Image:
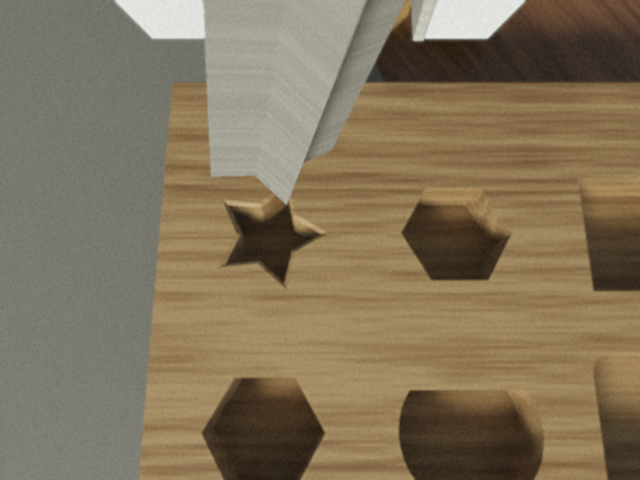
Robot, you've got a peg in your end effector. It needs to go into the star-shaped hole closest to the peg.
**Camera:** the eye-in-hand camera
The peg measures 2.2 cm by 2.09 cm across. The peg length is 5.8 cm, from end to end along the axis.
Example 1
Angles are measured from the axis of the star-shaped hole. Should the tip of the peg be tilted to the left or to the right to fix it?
The tip should be tilted to the right.

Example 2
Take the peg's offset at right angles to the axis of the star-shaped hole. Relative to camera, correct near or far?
Near

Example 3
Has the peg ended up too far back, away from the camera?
Yes

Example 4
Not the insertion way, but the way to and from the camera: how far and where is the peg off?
4 mm too far from the camera

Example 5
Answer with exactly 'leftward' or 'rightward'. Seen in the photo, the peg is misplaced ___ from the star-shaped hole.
rightward
